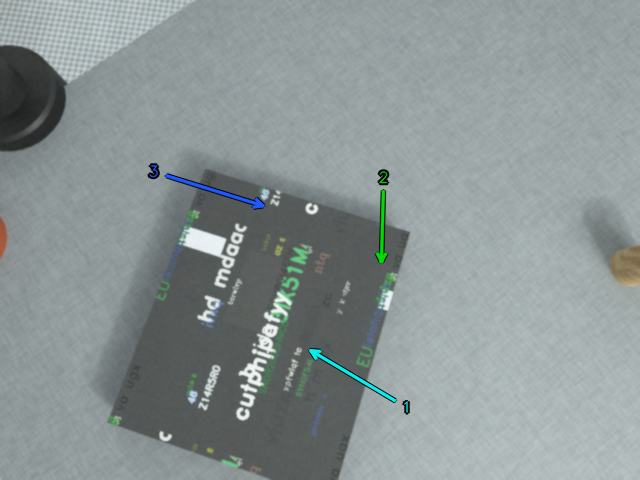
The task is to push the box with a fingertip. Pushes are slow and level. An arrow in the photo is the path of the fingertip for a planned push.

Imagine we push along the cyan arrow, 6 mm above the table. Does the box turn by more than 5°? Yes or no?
No
